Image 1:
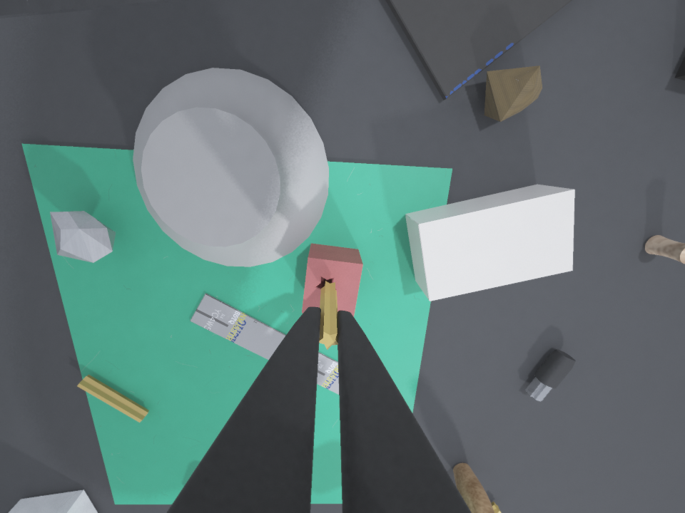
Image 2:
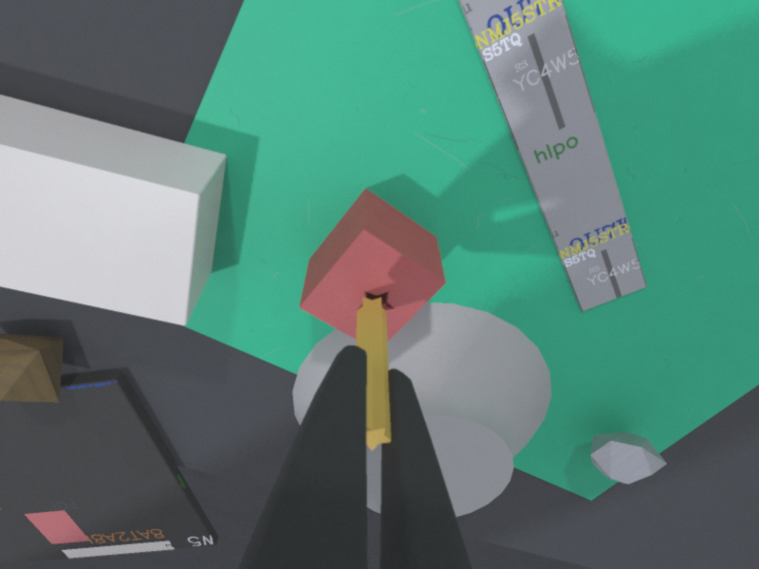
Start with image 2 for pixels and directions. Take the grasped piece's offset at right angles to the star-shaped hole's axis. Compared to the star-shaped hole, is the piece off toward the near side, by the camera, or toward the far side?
Toward the near side, 1.1 mm.
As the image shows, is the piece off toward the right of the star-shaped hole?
No
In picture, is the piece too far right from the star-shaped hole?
No
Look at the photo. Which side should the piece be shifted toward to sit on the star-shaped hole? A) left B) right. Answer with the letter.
B
